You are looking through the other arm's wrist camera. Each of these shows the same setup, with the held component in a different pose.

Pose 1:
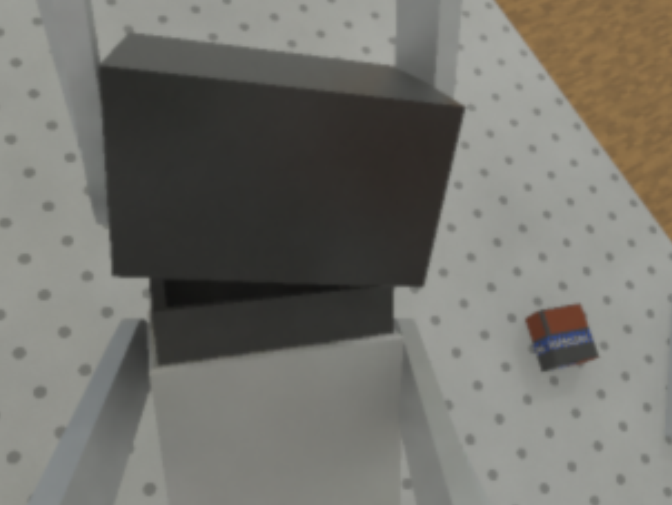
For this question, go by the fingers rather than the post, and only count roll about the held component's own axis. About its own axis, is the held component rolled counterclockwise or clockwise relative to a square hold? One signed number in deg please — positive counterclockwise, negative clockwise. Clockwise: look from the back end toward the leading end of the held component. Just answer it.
-7
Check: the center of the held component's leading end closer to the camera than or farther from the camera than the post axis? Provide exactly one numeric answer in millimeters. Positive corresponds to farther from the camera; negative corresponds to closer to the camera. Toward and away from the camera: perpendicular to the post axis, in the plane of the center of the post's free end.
-7.5

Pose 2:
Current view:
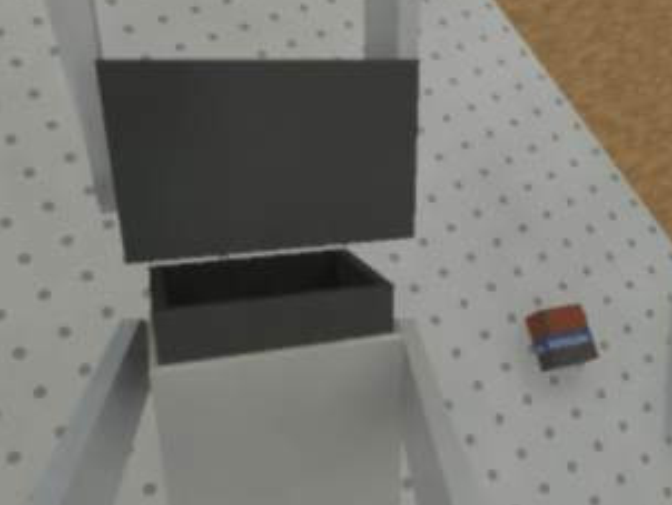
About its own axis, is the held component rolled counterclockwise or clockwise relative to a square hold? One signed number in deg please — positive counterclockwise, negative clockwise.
0
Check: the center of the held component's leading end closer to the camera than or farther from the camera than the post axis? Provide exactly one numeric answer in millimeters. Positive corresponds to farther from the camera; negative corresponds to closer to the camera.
0.0

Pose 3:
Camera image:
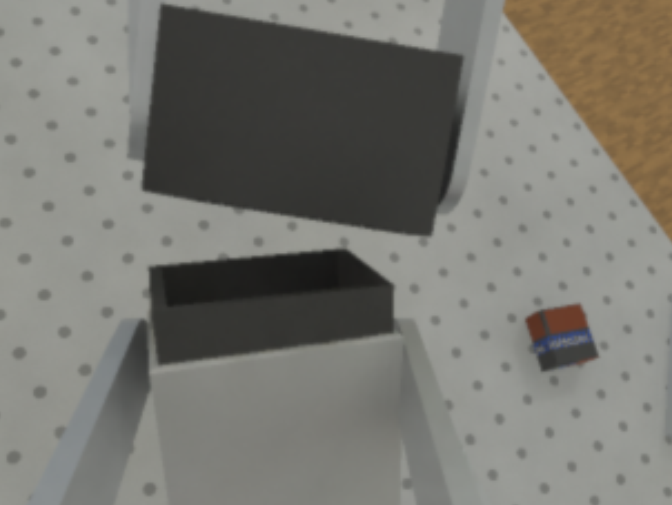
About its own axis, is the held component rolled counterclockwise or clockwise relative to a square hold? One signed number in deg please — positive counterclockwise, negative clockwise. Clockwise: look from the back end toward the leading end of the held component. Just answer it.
-18
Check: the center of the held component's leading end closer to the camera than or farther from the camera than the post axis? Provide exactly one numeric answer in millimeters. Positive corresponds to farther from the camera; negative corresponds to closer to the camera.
1.6

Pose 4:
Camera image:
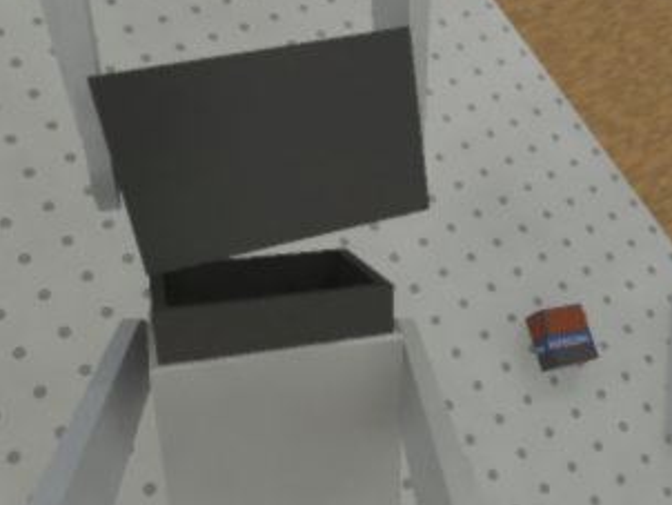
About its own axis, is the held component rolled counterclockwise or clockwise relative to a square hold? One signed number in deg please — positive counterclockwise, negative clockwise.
0
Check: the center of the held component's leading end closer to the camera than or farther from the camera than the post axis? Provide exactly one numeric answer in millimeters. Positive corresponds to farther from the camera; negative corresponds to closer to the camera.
-0.7

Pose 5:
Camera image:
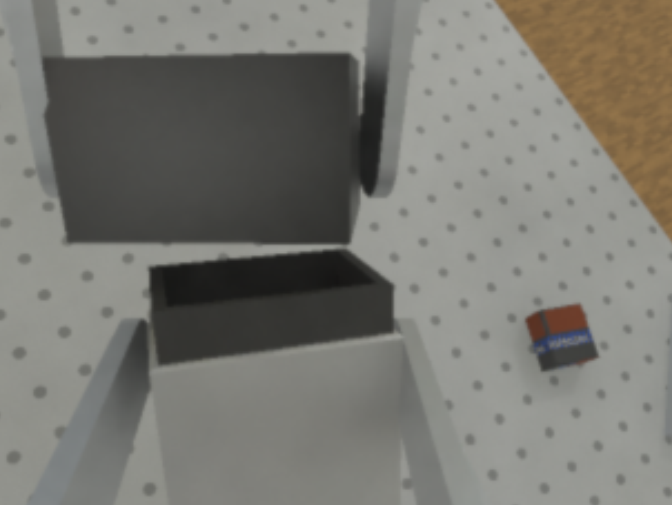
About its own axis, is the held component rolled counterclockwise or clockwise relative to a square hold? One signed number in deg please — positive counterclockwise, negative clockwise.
-16
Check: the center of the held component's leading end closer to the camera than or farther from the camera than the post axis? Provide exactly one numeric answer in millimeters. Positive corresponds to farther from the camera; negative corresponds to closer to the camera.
3.7

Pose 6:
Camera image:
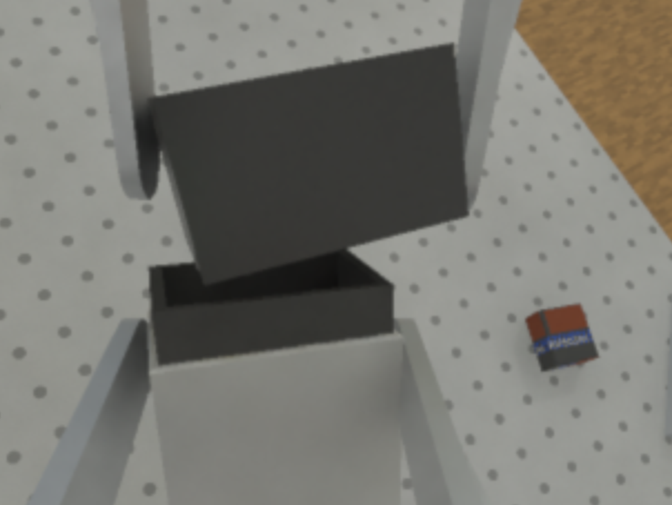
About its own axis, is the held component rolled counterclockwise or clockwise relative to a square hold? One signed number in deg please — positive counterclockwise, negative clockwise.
16
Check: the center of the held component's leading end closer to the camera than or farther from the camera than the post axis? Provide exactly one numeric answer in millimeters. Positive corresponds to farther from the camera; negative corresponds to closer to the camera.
2.3

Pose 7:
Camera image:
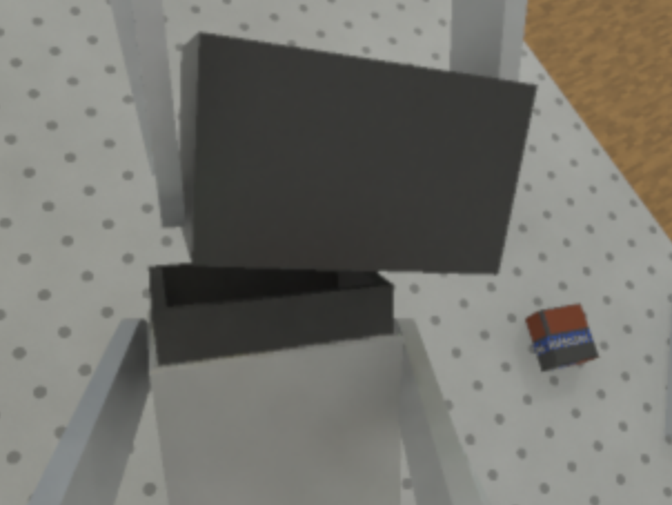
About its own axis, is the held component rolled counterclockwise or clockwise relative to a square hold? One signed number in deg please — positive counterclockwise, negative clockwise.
0
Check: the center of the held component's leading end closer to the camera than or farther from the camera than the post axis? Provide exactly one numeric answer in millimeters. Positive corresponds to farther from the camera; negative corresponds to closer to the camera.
-11.7

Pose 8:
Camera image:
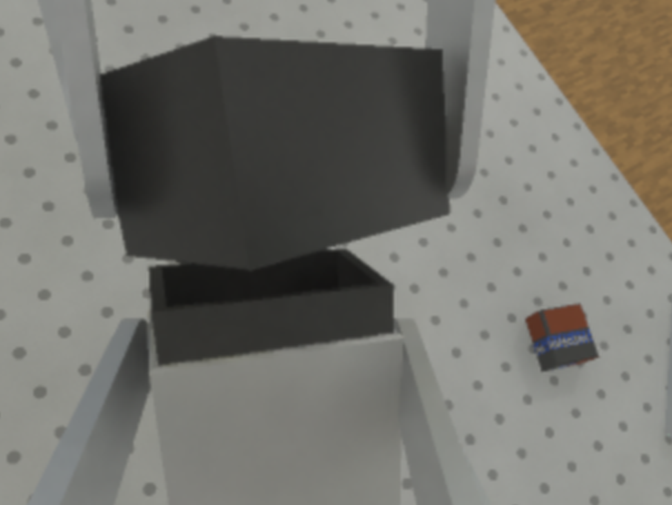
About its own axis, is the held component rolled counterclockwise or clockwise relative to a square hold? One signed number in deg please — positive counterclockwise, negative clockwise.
29
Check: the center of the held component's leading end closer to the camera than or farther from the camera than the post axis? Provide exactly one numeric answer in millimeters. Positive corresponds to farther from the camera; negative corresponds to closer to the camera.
-6.5
